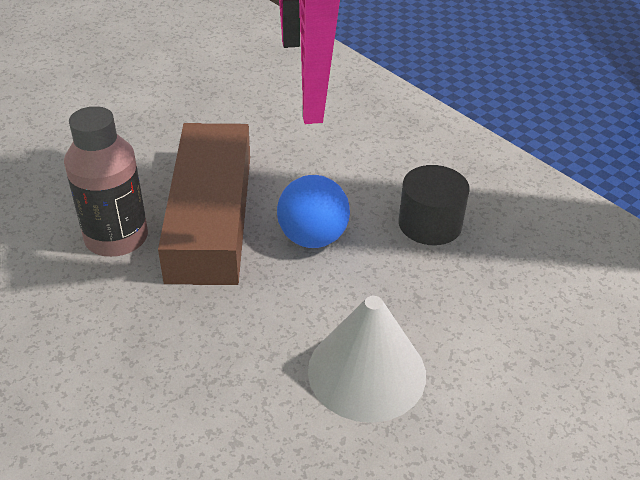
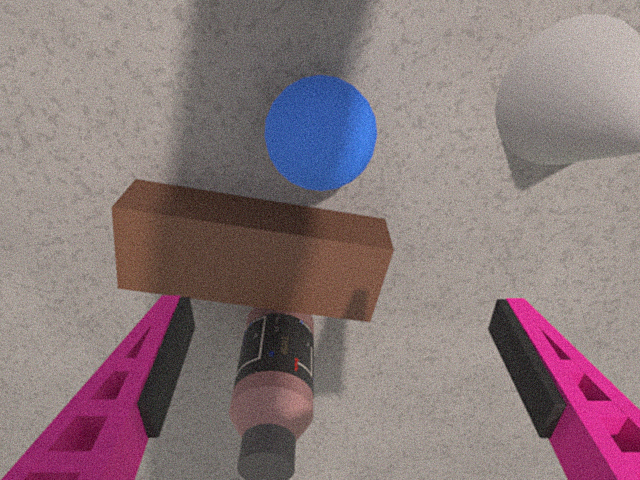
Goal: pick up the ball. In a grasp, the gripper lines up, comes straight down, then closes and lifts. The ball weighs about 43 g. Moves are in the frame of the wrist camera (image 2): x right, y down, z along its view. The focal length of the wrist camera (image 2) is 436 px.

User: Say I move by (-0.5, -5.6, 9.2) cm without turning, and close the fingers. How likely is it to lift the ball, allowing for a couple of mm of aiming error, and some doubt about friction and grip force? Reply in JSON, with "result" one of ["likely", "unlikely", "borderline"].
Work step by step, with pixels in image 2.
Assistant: Open fingertips: (240, 160) and (404, 162)
Their height above the table: 3.0 cm
Way in: clear.
The fingers overlap it by 2.1 cm from their tips.
Width at the pads: 4.8 cm
Once gripped, the pads press on it about 15° from head-on.
Weight: about 43 g
Center of mass: (320, 134), 1.1 cm horizontally from the middle of where it's gripped
The pads can hold that.
Answer: {"result": "likely"}

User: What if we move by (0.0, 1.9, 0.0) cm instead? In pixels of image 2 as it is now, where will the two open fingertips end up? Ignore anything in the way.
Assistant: (193, 387) and (491, 388)

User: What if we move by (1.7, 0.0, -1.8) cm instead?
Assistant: (248, 326) and (604, 328)

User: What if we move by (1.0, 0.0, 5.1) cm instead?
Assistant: (260, 289) and (465, 291)

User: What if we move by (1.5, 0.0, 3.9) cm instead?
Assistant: (270, 293) and (491, 294)

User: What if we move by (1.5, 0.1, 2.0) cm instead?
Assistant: (263, 303) and (516, 305)

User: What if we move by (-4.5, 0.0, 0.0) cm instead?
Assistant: (19, 311) and (319, 313)

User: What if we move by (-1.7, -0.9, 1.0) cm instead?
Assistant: (142, 274) and (417, 277)
